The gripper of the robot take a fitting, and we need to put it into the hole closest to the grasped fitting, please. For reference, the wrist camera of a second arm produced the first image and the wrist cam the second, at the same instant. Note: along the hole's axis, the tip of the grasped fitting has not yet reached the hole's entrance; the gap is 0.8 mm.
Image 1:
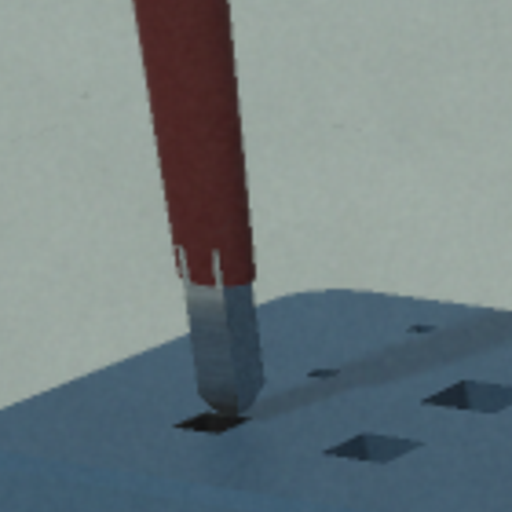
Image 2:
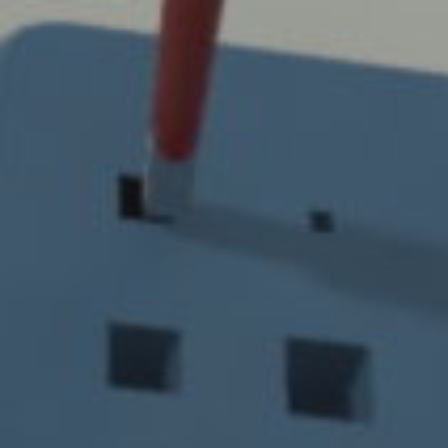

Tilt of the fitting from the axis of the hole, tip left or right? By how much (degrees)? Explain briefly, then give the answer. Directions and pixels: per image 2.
Tip at [164, 207]
20 mm back along its center line: [184, 60]
If it were straight, that would be at [222, 61]
The difference has a component of 36.0 px left
At about 13.42 px/mm, that's 36.0 / 13.42 = 2.7 mm
Its upper end leans asin(2.7 / 20) = 8° that way, so its tip points right
So: Right, 8 degrees

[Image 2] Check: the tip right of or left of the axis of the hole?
Right

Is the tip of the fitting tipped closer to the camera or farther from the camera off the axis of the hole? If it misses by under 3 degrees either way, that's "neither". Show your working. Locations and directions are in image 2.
If it were straight, the fitting would be seen about 36° from end-on
It's seen about 34° from end-on
Its upper end leans 36 - 34 = 2° closer to the camera, so its tip points farther from the camera
So: neither
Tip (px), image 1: [234, 410]
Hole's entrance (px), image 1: [212, 422]
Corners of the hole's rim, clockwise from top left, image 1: [173, 426], [206, 412], [250, 419], [218, 433]
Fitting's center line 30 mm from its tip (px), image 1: [186, 46]
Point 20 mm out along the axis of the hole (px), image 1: [201, 172]
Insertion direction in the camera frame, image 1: [-0.01, 0.97, 0.23]
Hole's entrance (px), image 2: [145, 199]
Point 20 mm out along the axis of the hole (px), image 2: [202, 53]
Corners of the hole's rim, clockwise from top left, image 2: [120, 174], [170, 181], [170, 223], [120, 217]
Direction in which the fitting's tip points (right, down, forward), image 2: [-0.05, 0.61, 0.79]
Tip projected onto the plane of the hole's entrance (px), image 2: [161, 212]
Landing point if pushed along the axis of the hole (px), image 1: [235, 419]

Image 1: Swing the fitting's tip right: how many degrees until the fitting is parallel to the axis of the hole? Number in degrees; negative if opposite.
-5

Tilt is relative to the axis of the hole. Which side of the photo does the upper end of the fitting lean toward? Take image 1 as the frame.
The left.
